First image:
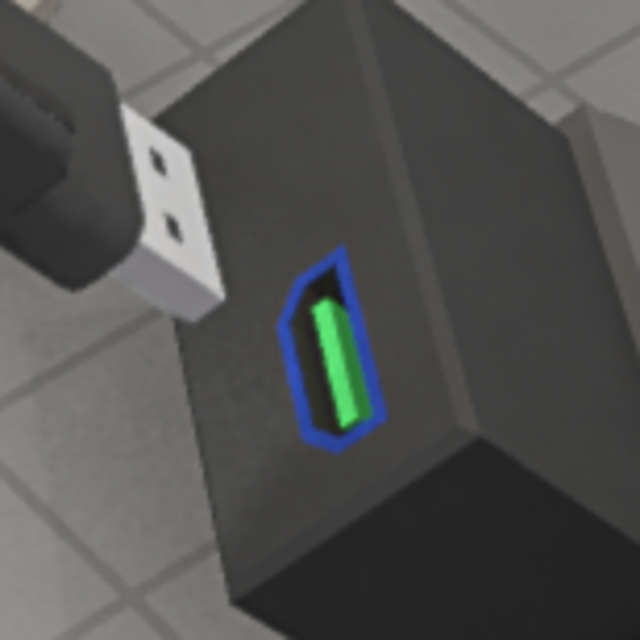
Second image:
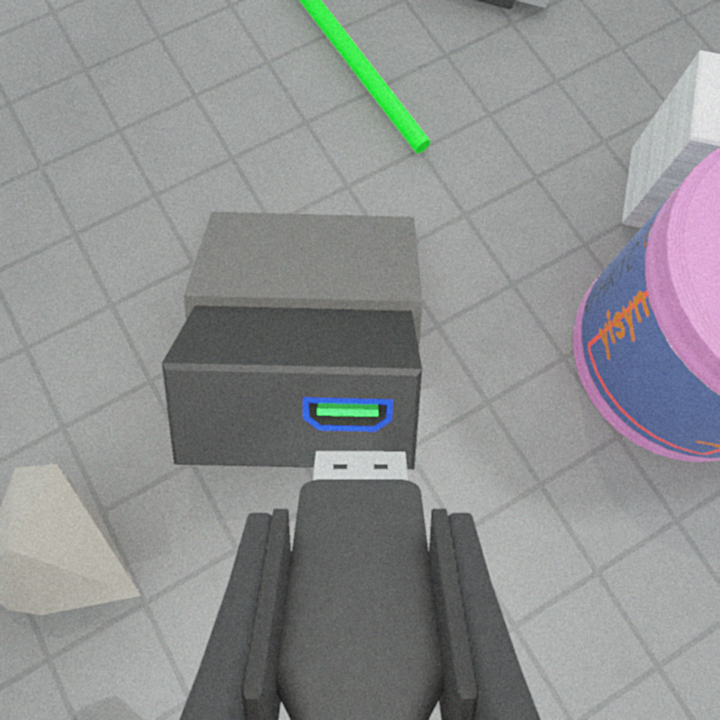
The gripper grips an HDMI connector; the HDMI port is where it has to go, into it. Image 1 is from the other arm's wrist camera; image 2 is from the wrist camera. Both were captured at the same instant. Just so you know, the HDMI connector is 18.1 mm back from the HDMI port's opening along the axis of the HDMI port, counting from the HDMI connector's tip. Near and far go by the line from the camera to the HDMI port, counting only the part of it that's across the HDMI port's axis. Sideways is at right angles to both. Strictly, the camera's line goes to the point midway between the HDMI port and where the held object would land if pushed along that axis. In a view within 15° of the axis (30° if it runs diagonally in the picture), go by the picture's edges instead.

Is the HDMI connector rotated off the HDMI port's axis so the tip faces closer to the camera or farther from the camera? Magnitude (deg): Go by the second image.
0°
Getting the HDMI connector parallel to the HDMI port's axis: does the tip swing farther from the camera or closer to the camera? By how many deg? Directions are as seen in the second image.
0°
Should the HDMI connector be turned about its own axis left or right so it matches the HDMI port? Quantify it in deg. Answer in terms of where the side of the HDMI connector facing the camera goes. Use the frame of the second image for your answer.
1° right
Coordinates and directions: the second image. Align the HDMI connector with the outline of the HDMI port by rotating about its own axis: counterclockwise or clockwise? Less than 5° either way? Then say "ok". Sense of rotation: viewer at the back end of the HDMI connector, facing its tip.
ok
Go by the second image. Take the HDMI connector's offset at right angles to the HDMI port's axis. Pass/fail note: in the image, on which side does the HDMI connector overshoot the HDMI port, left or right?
Right
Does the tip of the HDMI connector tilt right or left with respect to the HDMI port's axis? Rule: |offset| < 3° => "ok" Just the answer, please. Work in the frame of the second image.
ok
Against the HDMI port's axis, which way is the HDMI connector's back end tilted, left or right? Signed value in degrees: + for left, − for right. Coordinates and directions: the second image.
0
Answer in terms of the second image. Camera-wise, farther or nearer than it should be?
Nearer
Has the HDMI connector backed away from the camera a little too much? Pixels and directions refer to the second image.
No
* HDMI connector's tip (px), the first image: [183, 244]
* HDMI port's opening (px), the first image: [327, 356]
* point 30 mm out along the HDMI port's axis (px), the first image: [30, 155]
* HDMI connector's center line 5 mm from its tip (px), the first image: [132, 209]
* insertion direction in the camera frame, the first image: [0.70, 0.45, 0.56]
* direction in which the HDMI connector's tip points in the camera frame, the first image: [0.69, 0.46, 0.56]
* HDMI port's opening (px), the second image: [347, 414]
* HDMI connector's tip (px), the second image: [360, 462]
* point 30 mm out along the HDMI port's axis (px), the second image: [344, 523]
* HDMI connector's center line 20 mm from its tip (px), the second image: [360, 550]
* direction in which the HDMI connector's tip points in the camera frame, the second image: [0.00, -0.45, 0.89]
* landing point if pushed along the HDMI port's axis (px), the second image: [360, 404]
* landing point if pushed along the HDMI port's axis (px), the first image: [358, 363]
